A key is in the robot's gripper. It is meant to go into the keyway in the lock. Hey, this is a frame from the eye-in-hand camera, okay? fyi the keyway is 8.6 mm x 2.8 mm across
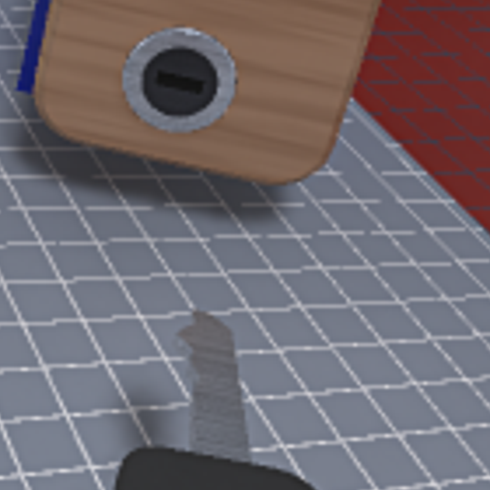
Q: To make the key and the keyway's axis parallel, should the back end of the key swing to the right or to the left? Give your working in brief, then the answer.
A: Tip at [199, 317]
30 mm back along its center line: [218, 478]
If it were straight, that would be at [204, 477]
The difference has a component of 13.2 px to the right
At about 8.82 px/mm, that's 13.2 / 8.82 = 1.5 mm
Its back end leans asin(1.5 / 30) = 3° that way, so its tip points to the left
Final answer: Left
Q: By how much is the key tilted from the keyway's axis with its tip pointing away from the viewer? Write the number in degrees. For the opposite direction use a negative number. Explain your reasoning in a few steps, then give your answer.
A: Tip at [199, 317]
30 mm back along its center line: [218, 478]
If it were straight, that would be at [204, 477]
The difference has a component of 1.9 px away from the viewer
At about 7.15 px/mm, that's 1.9 / 7.15 = 0.3 mm
Its back end leans asin(0.3 / 30) = 1° that way, so its tip points toward the viewer
Final answer: -1
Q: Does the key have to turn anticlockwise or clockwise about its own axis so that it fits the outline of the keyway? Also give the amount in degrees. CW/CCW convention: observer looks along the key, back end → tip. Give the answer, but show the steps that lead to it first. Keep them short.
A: Across its tip, its midline runs from [190, 315] to [207, 319]
Matched to the keyway, that would run from [190, 316] to [208, 319]
So it's rolled about 1° clockwise
Final answer: Anticlockwise, 1°
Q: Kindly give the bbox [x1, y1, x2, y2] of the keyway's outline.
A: [154, 70, 204, 94]
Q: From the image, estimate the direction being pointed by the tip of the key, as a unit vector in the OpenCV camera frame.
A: [-0.01, -0.33, 0.94]
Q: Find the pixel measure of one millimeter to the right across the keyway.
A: 5.6
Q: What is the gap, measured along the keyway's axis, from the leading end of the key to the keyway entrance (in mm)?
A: 68.2 mm
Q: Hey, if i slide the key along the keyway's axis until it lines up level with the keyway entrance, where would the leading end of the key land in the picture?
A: [191, 88]
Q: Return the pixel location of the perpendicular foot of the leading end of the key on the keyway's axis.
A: [183, 309]
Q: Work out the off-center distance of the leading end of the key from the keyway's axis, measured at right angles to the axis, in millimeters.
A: 2.4 mm
